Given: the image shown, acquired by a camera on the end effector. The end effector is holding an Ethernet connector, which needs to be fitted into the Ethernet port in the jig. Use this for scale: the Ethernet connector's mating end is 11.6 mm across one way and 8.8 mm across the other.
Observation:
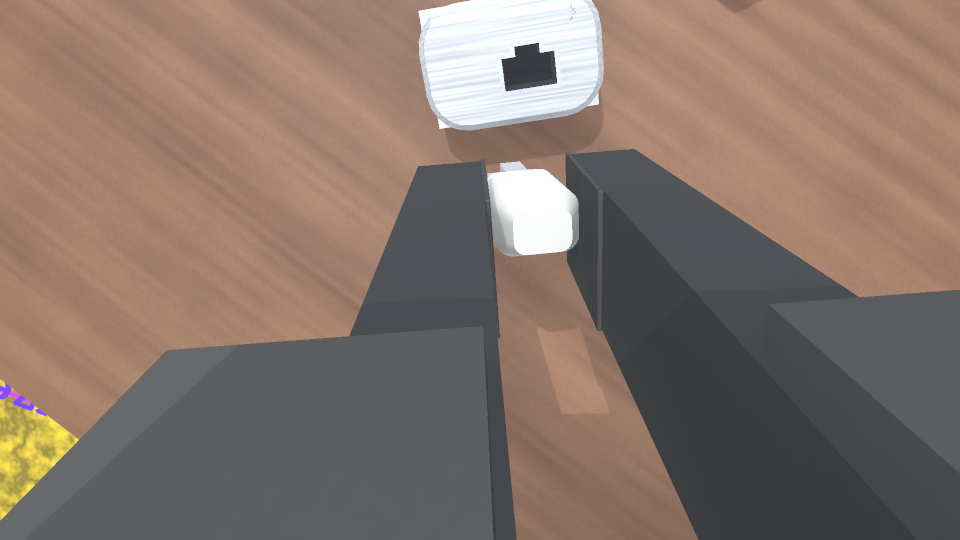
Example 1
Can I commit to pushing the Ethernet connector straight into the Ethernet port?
No. Swing the Ethernet connector's rear end 7° left and 4° down in the image, pivoting on its leading end. Twist it 4° counterclockwise, as seen from its rear end. Shift the Ethernet connector 4 mm right and 27 mm up in the image. Then slide it straight in.
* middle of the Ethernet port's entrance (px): (529, 71)
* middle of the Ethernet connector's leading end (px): (510, 184)
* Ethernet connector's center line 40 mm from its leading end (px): (537, 224)
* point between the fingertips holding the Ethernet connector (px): (527, 212)
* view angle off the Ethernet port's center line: 4°
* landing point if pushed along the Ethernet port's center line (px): (510, 183)
